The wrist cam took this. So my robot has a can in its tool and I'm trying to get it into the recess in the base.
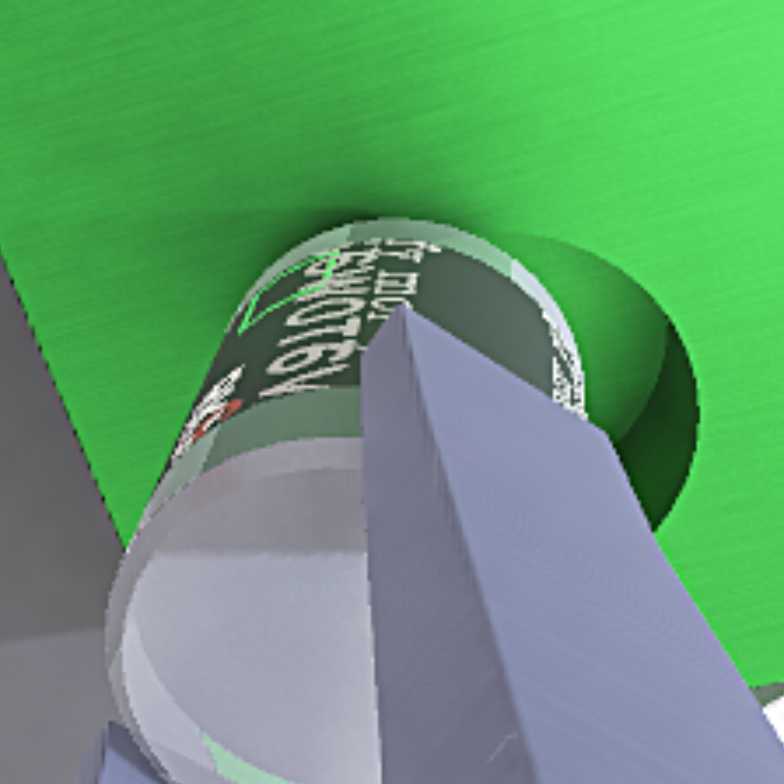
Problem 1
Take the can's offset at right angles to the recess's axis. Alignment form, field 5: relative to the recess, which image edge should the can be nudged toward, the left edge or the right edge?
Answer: Right edge

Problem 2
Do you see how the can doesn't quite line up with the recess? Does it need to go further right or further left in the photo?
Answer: It needs to go further right.

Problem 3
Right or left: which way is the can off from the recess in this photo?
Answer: It's off to the left.

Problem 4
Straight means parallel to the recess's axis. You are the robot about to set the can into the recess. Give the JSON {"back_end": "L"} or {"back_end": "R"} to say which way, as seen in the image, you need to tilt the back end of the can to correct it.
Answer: {"back_end": "R"}

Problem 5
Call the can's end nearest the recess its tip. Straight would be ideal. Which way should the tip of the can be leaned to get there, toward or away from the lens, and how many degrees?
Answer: Toward the lens, 3°

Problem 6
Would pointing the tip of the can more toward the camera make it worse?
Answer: No

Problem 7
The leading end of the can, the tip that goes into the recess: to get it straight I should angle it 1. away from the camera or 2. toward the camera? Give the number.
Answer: 2

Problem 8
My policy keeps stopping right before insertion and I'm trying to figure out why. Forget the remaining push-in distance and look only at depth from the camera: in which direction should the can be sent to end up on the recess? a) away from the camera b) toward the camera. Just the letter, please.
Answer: a

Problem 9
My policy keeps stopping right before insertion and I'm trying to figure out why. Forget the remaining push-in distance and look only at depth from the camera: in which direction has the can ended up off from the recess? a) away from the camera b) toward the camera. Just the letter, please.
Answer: b
